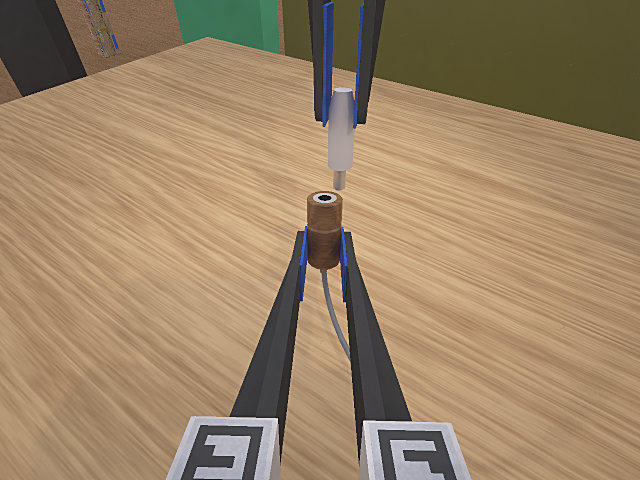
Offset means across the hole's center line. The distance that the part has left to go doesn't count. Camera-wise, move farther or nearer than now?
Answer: Nearer

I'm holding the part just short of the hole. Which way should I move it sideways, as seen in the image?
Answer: Left.

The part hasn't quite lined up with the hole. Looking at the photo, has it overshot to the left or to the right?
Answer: It has overshot to the right.

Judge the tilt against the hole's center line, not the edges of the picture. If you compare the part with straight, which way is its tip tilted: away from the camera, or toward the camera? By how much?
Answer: Away from the camera, 5 degrees

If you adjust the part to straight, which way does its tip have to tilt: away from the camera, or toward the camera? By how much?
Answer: Toward the camera, 5 degrees

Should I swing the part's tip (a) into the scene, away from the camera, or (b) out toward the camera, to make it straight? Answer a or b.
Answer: b
